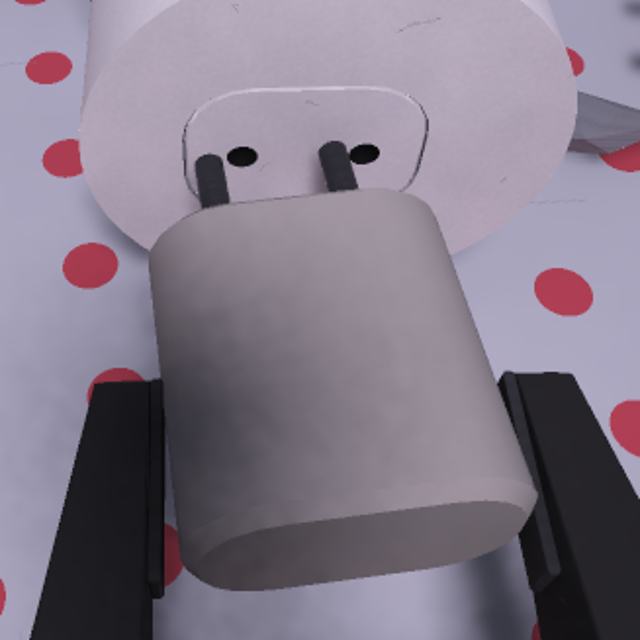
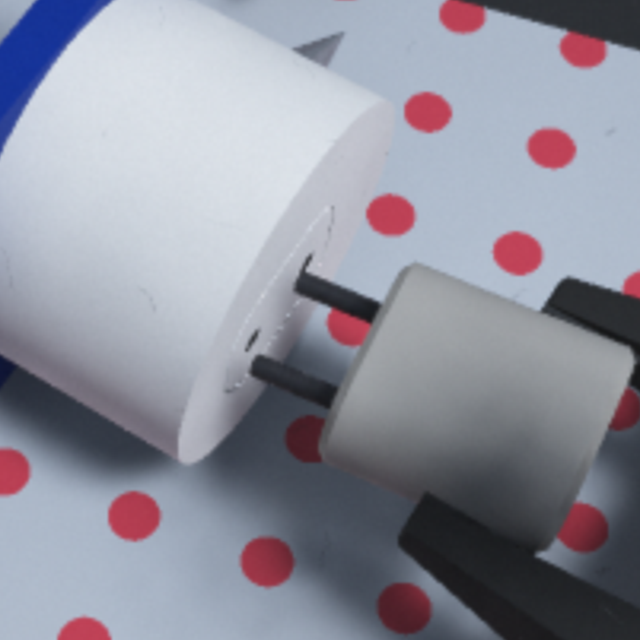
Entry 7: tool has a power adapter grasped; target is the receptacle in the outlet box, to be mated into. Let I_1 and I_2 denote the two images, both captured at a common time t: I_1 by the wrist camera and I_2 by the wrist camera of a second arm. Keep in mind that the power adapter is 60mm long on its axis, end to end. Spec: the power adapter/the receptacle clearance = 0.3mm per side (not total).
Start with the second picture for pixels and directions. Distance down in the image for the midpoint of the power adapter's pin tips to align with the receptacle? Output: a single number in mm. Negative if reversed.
-3.6
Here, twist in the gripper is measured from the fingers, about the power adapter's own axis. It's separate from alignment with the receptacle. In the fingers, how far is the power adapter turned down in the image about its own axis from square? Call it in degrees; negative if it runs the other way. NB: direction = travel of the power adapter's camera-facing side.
0
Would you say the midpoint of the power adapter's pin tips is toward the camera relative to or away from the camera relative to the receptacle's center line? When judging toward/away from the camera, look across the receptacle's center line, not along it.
Toward
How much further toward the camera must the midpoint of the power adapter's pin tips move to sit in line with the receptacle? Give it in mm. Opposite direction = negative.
-5.0
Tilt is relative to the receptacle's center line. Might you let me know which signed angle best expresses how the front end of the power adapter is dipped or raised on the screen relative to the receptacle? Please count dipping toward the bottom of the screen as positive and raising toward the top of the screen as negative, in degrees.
+6°
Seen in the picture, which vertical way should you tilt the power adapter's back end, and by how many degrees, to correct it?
Down, 6°
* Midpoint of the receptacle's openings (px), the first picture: (303, 155)
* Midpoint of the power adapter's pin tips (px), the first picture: (270, 154)
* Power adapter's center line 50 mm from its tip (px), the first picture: (341, 463)
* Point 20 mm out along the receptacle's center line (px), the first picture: (314, 261)
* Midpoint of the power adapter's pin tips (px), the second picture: (275, 321)
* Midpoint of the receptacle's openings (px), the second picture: (279, 301)
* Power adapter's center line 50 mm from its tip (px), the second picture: (535, 431)
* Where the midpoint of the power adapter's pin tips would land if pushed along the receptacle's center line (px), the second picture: (265, 316)
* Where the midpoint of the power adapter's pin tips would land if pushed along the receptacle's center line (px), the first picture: (269, 144)
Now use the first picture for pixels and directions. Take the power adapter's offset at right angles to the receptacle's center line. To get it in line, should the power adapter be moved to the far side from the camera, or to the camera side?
To the far side from the camera, 3.5 mm.
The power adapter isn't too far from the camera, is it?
No, it isn't.
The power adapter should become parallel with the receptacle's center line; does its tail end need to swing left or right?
Left
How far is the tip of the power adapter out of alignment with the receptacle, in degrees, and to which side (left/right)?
6 degrees, left
